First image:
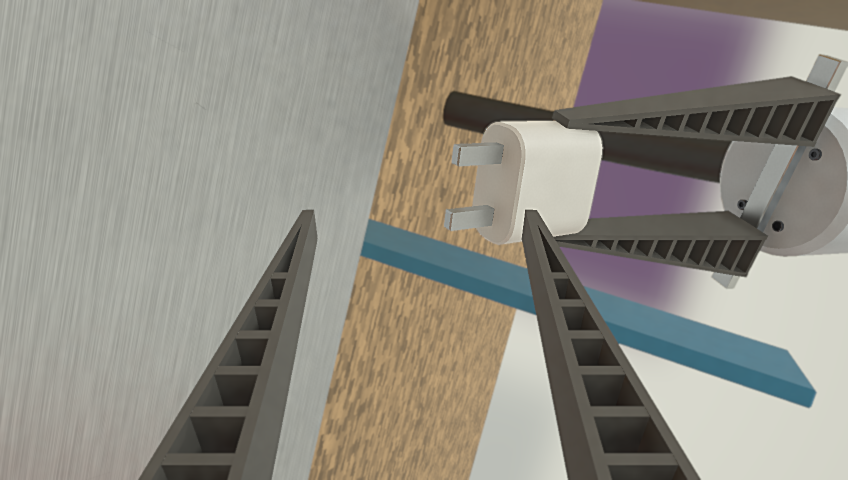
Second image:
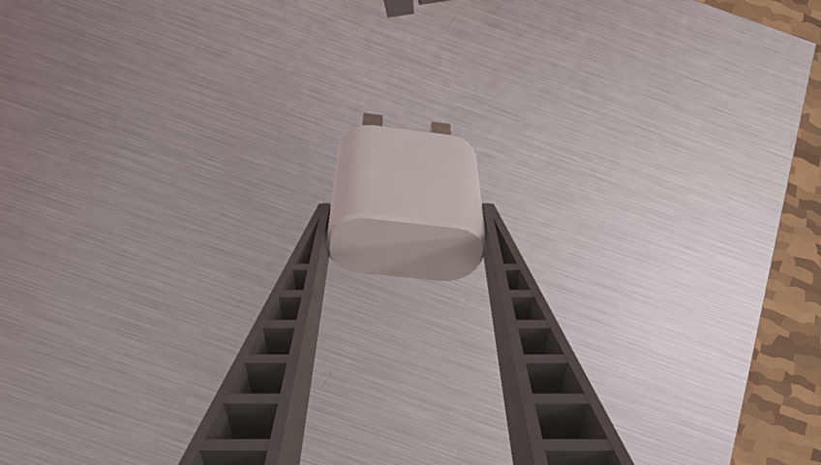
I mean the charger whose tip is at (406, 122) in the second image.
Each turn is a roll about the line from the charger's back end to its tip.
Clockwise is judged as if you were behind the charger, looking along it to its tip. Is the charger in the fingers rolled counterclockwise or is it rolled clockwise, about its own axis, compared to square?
clockwise

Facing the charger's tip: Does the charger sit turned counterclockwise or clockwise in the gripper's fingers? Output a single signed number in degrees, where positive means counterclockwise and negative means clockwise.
9

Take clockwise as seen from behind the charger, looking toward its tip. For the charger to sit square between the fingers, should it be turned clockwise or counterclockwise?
counterclockwise

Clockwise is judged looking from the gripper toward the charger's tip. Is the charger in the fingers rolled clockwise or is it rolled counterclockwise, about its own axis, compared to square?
clockwise
